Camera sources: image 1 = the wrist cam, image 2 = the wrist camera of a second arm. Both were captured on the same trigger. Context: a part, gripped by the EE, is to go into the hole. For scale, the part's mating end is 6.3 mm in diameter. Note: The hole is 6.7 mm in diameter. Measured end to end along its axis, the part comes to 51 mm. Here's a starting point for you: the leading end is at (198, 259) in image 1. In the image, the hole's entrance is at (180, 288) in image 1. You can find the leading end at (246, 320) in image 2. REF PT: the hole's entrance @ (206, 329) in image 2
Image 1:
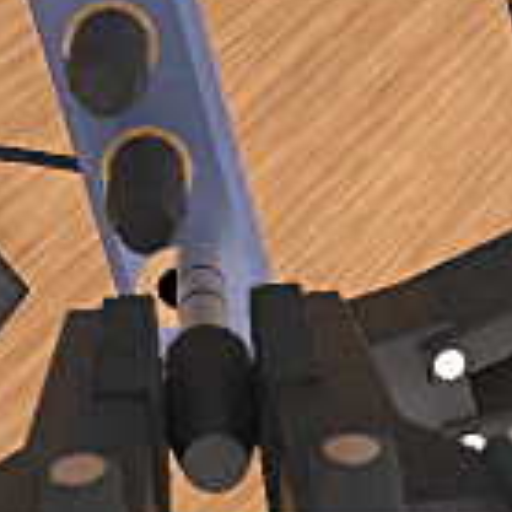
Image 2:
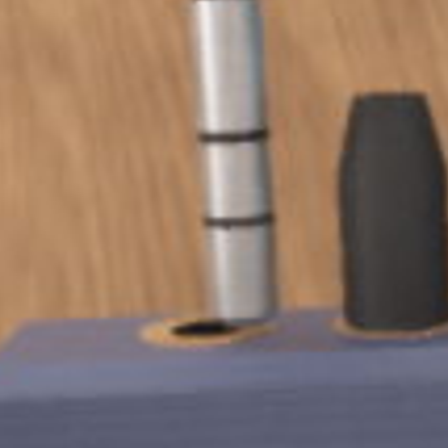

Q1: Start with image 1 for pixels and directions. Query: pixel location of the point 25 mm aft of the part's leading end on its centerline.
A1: (205, 344)
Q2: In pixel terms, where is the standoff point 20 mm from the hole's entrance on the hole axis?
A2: (183, 356)
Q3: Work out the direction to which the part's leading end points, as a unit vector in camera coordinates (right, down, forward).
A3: [-0.01, -0.30, 0.95]
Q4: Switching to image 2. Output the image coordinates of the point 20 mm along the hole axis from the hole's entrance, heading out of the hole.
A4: (192, 114)
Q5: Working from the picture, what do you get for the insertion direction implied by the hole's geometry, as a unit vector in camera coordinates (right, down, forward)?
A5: [0.05, 0.99, 0.13]
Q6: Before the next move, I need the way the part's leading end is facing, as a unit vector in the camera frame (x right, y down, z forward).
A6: [0.05, 0.99, 0.13]
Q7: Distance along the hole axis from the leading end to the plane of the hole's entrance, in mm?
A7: 1 mm
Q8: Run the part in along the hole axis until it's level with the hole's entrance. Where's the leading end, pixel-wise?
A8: (247, 336)
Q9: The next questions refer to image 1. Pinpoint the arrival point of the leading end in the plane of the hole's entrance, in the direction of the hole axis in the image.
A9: (198, 255)
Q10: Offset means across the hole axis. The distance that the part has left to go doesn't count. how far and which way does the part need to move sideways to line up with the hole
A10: 3 mm left
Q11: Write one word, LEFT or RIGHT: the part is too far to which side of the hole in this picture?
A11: RIGHT
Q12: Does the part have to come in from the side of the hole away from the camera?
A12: No
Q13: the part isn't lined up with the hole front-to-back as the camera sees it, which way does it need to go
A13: back, away from the camera
